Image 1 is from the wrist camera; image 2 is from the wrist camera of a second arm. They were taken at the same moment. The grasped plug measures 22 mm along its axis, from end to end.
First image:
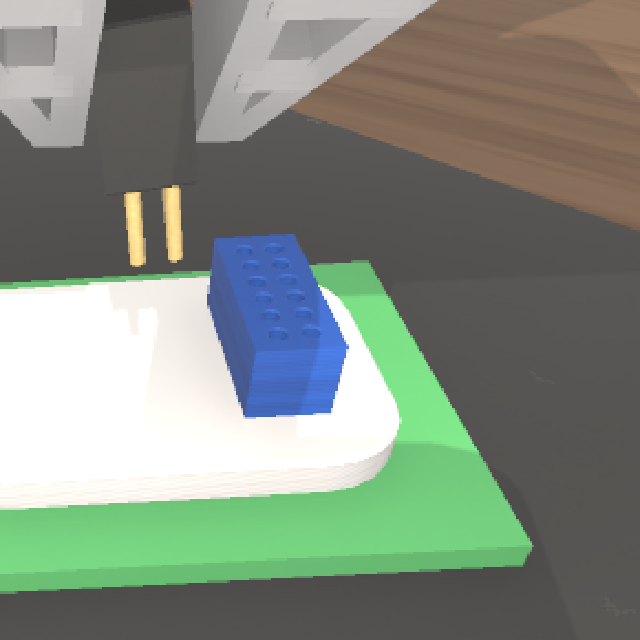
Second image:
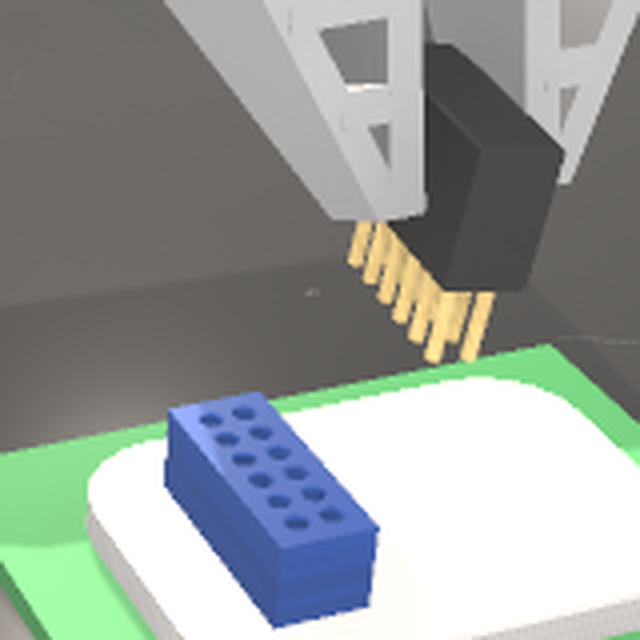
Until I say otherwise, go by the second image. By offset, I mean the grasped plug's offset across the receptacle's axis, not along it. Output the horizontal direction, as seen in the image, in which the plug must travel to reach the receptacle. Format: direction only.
left
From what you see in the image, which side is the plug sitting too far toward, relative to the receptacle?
The right
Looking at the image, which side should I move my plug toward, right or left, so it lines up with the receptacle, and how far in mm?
Left, 10.9 mm
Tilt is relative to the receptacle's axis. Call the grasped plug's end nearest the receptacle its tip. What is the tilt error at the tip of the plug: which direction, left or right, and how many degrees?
Left, 7°
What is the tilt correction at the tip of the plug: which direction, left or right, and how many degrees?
Right, 7°
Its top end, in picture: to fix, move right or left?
left
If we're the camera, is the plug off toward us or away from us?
away from us
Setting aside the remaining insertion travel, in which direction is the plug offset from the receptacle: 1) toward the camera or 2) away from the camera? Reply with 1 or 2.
2
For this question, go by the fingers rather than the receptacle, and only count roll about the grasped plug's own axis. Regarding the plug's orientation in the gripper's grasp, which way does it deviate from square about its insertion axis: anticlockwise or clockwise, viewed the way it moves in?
Clockwise
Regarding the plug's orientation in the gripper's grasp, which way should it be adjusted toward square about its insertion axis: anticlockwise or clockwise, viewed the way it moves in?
Anticlockwise
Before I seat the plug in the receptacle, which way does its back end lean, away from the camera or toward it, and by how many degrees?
Away from the camera, by 3 degrees.
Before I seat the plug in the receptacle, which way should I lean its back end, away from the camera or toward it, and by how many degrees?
Toward the camera, by 3 degrees.
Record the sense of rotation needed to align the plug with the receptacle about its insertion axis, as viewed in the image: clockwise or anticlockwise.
anticlockwise
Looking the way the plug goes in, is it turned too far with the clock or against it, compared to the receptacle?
With it
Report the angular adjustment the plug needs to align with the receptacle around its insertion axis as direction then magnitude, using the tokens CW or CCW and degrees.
CCW 6
